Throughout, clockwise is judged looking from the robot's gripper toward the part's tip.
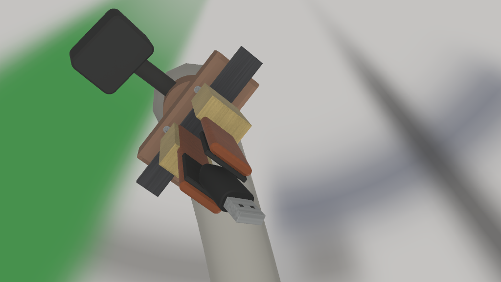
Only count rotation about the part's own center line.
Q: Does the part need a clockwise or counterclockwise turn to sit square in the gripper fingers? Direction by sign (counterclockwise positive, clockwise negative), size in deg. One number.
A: 18
